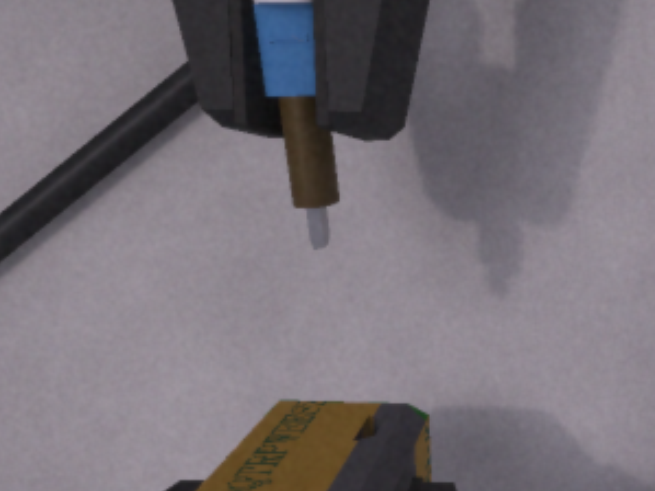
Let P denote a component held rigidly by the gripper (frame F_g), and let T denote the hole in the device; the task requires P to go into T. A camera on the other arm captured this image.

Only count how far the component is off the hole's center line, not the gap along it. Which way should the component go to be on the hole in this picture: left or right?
right
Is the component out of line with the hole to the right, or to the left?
left
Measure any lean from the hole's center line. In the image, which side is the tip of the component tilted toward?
Right
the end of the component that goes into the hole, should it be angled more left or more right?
left
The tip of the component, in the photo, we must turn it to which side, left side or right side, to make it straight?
left
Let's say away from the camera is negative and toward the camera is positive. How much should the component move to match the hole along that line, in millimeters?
+9.8 mm
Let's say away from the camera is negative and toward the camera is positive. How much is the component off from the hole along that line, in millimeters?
-9.8 mm
